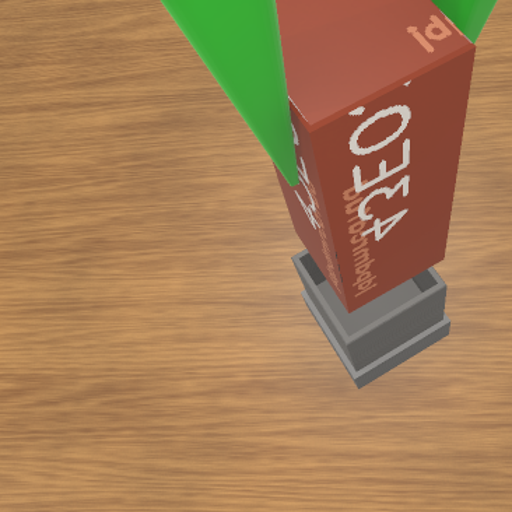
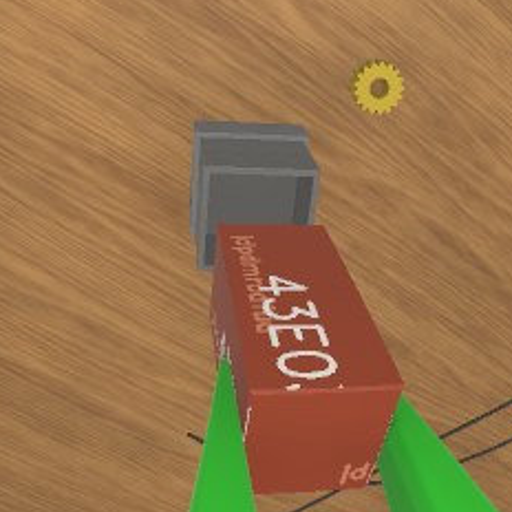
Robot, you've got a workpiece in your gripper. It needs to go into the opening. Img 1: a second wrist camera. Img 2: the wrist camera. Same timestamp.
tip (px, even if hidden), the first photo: (368, 246)
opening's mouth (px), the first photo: (366, 270)
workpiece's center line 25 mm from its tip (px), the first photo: (363, 202)
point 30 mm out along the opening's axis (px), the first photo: (358, 229)
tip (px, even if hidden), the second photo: (265, 270)
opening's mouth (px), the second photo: (257, 222)
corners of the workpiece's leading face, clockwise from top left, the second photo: (219, 224), (320, 225), (306, 311), (211, 311)
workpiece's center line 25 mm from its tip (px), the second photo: (277, 311)
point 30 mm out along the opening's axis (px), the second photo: (267, 261)
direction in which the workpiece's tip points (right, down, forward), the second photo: [0.05, -0.40, 0.91]
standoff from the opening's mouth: 26 mm
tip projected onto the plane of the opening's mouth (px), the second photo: (256, 235)
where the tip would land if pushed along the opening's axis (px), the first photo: (374, 281)
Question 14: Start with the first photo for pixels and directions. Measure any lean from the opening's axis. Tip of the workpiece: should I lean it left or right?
Right.
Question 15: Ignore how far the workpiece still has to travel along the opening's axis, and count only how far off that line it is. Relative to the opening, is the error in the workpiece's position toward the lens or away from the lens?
Toward the lens
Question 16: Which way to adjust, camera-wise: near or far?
Far.
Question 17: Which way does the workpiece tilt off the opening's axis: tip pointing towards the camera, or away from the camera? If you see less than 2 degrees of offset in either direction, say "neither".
neither
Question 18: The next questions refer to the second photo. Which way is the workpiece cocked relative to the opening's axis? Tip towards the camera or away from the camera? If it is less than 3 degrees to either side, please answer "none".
none
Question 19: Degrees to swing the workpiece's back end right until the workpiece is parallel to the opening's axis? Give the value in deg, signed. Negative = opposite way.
-2
